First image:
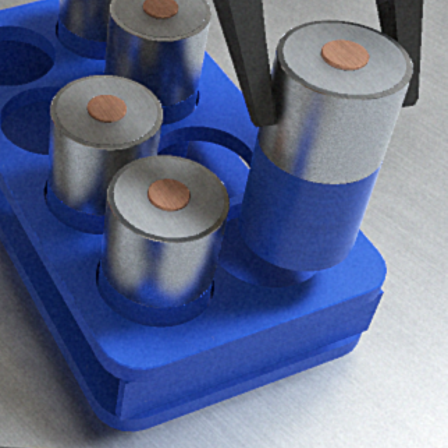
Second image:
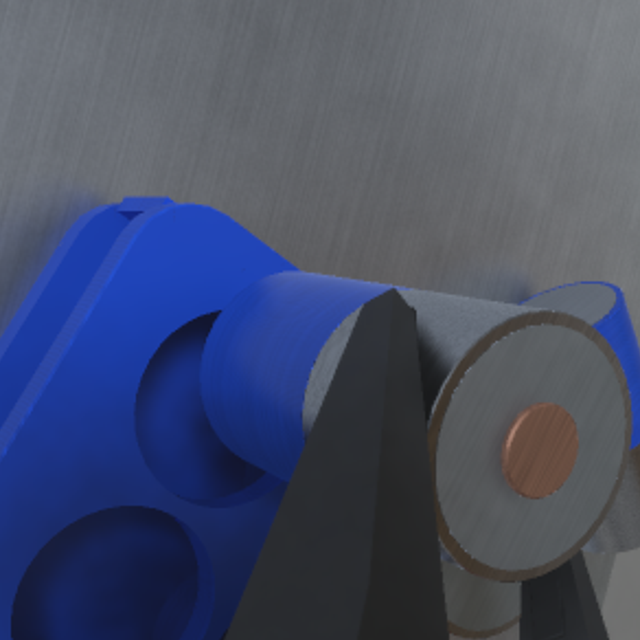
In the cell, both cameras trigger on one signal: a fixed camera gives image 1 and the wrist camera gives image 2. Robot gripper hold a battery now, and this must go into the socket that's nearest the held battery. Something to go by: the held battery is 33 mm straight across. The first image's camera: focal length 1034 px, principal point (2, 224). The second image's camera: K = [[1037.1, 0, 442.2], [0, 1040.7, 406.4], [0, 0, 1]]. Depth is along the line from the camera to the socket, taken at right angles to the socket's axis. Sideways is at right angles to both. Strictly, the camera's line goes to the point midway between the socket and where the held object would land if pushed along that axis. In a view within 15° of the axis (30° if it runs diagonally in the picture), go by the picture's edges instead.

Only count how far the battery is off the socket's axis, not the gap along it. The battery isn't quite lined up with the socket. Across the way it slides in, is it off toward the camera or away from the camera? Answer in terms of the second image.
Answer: away
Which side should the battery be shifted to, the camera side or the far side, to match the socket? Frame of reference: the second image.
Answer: The camera side, 1 mm.
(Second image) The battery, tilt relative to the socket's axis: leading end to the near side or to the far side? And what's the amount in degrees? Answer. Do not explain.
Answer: far side, 1°
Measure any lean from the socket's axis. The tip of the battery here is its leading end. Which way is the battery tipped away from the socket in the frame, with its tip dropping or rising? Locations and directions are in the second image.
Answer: rising
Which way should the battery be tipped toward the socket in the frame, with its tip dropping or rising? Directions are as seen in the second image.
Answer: dropping
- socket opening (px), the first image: (265, 242)
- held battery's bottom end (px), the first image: (295, 230)
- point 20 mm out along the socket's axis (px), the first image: (278, 197)
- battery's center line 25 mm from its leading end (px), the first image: (313, 165)
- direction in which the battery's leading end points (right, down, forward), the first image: [0.00, 0.70, 0.71]
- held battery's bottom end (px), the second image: (292, 371)
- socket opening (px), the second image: (231, 409)
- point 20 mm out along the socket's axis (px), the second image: (288, 429)
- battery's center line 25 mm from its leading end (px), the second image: (374, 397)
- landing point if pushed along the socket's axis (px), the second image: (251, 361)
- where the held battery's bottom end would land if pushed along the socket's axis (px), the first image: (285, 262)
